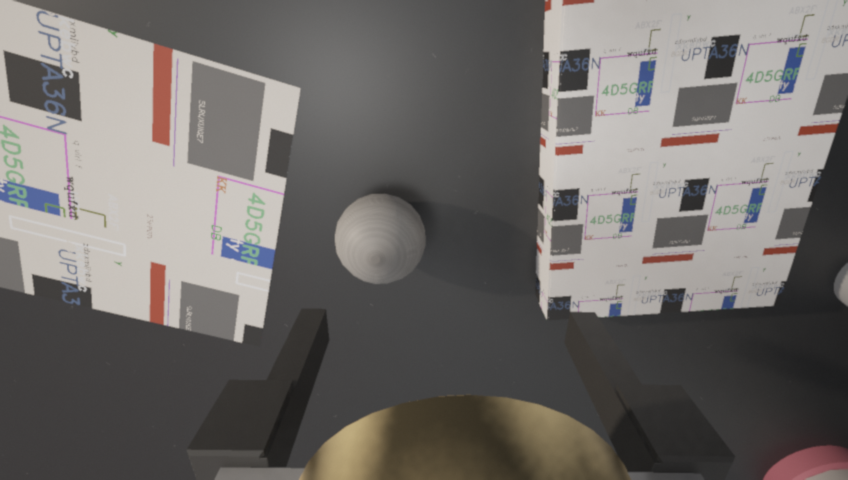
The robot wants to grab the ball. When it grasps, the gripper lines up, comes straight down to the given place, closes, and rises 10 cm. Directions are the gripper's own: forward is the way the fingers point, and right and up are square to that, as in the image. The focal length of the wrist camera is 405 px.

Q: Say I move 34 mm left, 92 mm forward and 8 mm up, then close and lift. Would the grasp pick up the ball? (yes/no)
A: yes

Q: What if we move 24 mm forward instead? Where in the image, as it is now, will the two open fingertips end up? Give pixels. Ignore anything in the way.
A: (338, 294) and (551, 296)

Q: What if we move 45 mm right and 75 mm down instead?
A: (431, 447) and (633, 449)

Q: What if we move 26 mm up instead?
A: (322, 271) and (577, 274)

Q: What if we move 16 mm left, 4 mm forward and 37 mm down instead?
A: (303, 381) and (518, 384)

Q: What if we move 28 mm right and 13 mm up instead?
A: (392, 298) and (639, 301)

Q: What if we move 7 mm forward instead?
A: (331, 314) and (562, 317)

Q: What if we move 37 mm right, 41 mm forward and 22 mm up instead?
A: (416, 239) and (621, 241)
